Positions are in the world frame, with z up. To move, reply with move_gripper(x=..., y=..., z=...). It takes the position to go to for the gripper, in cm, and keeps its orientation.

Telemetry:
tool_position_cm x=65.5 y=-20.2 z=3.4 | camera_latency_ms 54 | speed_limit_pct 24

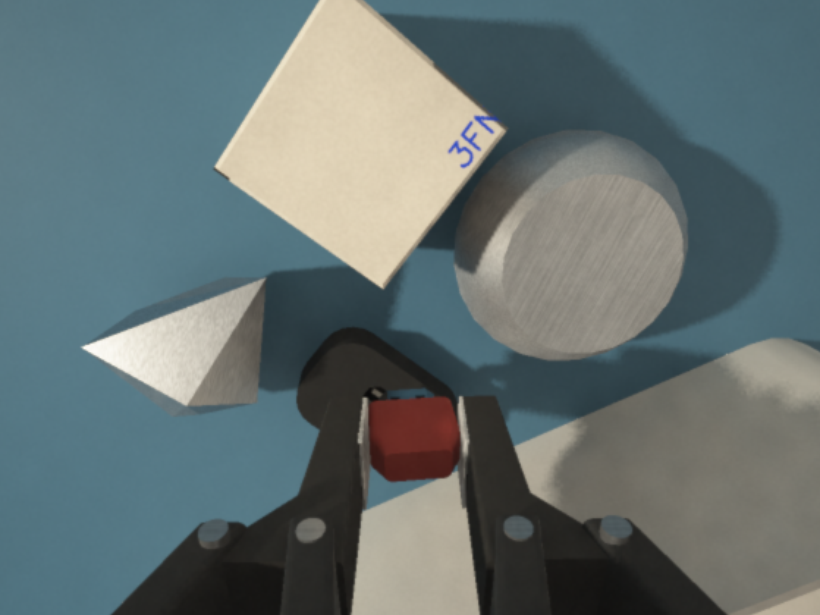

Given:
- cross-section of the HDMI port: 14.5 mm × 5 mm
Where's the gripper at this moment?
x=65.5 y=-20.2 z=3.4
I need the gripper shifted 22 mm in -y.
move_gripper(x=65.5, y=-22.4, z=3.4)
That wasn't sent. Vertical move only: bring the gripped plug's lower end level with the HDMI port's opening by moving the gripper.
move_gripper(x=65.5, y=-20.2, z=2.6)
